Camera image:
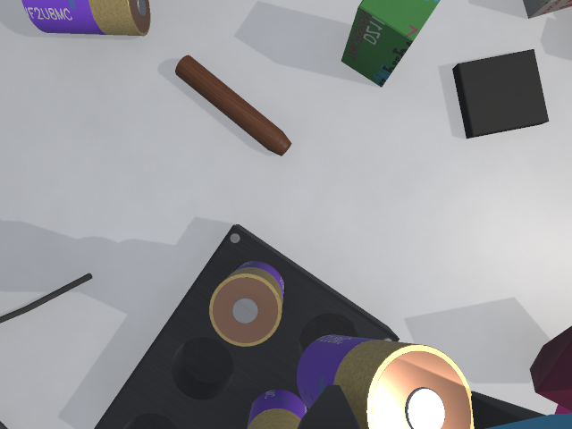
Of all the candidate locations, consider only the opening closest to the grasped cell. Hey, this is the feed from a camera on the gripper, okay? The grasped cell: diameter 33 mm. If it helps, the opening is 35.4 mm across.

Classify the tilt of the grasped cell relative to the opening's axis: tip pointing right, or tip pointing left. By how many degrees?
left, 20°
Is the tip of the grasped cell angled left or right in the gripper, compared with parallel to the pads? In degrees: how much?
left, 17°
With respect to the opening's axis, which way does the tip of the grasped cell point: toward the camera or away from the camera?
away
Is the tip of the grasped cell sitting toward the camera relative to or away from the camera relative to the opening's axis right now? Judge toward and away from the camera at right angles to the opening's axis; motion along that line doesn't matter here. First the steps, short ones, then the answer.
Tip at (333, 375), opening at (330, 344)
Gap along the axis ≈ 49.3 mm
Pushed straight in, it lands at (322, 337)
Its miss has a component of 9.1 px toward the camera
Scale that way ≈ 1.79 px/mm
Offset = 9.1 / 1.79 = 5.1 mm
Answer: toward
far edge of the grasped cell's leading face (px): (347, 415)
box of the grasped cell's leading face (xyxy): [296, 334, 368, 419]
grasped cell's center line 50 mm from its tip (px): (400, 401)
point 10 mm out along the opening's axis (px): (332, 351)
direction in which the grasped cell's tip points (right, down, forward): [-0.26, 0.27, 0.93]
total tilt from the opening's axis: 22°
